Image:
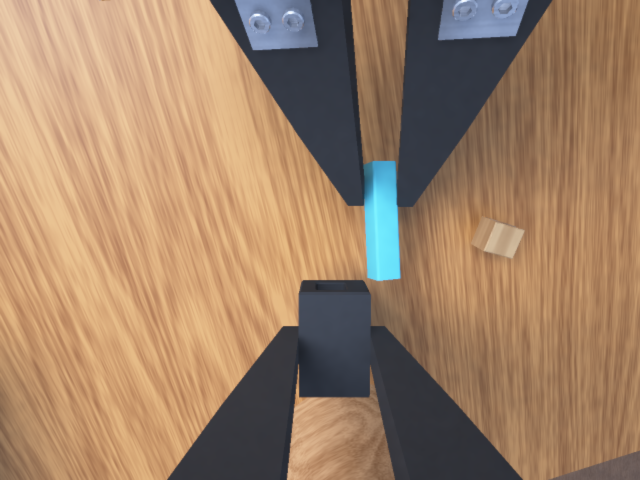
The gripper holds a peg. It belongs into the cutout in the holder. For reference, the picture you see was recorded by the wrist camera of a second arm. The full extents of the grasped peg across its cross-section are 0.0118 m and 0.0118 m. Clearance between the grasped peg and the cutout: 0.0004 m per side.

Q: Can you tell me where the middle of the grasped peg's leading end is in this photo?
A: (383, 277)

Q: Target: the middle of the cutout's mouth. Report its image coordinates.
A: (331, 286)

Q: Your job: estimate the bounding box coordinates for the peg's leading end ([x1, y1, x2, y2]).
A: [366, 275, 401, 280]

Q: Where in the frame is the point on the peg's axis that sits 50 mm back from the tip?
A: (379, 169)

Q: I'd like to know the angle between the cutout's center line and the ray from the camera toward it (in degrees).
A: 76°

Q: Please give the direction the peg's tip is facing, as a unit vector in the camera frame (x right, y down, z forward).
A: [0.05, 1.00, 0.03]

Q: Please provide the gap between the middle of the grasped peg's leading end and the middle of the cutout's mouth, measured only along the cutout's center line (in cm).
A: 0.1 cm

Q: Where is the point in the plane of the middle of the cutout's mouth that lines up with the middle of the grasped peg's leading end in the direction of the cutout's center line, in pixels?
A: (383, 279)

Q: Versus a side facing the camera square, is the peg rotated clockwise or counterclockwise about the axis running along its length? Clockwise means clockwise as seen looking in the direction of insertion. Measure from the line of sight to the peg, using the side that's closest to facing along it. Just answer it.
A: Counterclockwise

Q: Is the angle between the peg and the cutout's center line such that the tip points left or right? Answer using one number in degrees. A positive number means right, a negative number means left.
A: 3

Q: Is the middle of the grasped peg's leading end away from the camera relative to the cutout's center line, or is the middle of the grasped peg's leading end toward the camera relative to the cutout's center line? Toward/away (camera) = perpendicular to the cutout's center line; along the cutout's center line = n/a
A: Away

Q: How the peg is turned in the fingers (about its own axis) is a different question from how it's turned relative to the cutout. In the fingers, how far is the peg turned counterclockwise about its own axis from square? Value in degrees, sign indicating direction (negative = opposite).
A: 28

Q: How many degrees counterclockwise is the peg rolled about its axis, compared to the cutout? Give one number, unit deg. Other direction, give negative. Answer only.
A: 18

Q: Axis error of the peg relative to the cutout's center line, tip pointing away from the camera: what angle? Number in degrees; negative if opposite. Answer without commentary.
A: -4

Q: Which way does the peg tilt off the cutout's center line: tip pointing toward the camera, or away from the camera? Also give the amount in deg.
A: Toward, 4°
